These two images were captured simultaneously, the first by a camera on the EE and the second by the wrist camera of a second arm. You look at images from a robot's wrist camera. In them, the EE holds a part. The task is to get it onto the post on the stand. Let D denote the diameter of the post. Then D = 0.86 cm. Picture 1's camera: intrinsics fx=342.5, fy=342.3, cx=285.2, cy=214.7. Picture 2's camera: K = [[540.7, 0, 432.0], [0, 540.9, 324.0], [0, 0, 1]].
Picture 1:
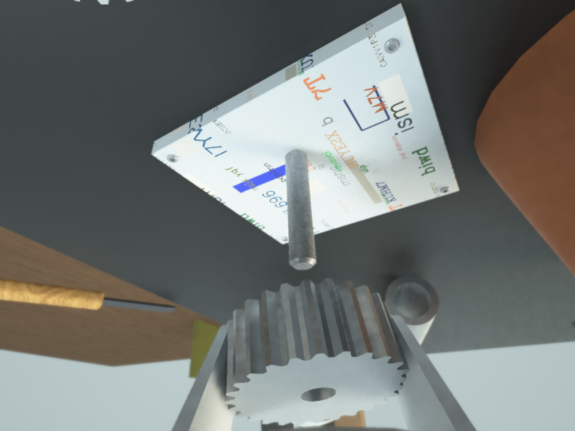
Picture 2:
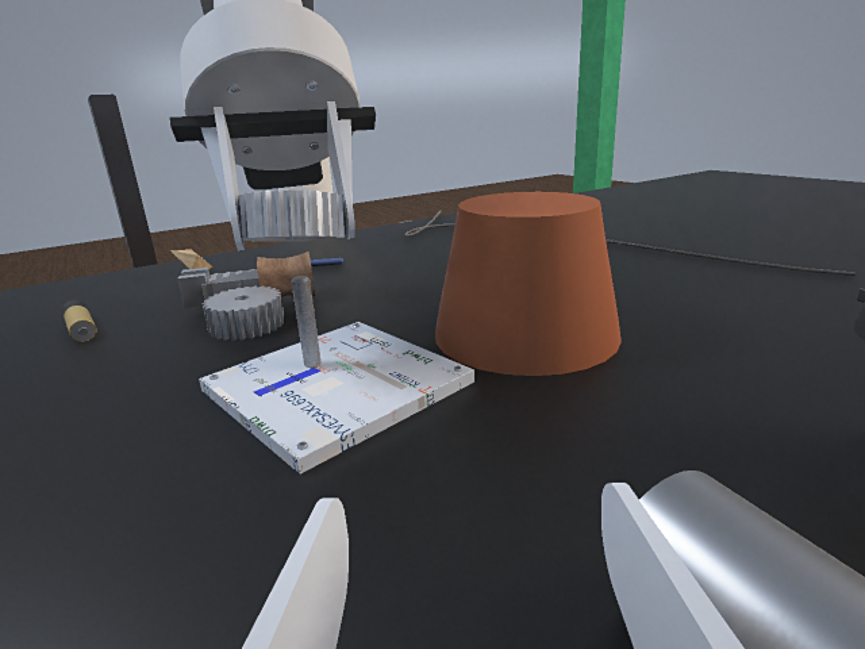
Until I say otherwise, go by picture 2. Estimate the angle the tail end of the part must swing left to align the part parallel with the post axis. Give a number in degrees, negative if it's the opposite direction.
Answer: 5

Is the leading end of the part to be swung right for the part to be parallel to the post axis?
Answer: Yes

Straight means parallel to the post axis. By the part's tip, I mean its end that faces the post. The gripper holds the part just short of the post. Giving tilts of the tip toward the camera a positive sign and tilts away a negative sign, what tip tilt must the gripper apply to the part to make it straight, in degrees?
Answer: -15°

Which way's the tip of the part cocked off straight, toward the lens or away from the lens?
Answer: Toward
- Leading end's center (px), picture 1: [307, 326]
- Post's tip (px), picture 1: [303, 266]
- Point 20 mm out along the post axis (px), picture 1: [307, 330]
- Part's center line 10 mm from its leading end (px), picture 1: [312, 360]
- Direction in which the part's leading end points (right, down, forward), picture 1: [-0.10, -0.68, 0.72]
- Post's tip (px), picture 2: [300, 277]
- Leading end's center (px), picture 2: [294, 239]
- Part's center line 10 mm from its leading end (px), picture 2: [293, 216]
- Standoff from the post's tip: 19 mm
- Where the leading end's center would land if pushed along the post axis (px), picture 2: [300, 278]
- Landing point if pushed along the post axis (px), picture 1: [303, 267]

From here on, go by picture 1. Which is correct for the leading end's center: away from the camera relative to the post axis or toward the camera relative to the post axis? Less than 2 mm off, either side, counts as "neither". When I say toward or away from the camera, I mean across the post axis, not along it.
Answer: neither

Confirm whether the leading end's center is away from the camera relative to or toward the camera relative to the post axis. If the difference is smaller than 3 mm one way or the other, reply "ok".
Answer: ok

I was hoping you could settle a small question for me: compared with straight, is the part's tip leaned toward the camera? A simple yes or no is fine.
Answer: No

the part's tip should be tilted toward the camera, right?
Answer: yes
